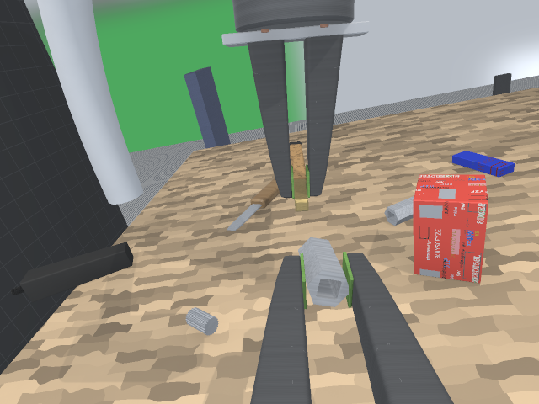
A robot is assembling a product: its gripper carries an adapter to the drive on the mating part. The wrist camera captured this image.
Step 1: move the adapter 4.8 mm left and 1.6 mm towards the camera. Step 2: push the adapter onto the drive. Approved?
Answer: No. Swing the adapter's rear end 5.0° left and 9.7° away from the camera, pivoting on its leading end. Turn it 14.7° counterclockwise, as seen from its rear end. Then make that move, and push it straight on.
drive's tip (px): (301, 206)
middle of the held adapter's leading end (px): (315, 252)
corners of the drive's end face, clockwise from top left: (296, 201), (307, 201), (307, 211), (296, 211)
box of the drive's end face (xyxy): [296, 201, 307, 211]
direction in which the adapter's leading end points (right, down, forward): [-0.02, -0.30, 0.95]
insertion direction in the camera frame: [0.03, -0.47, 0.88]
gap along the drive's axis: 52.4 mm
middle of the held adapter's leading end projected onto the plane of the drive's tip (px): (308, 207)
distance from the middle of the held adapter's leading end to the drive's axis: 5.1 mm
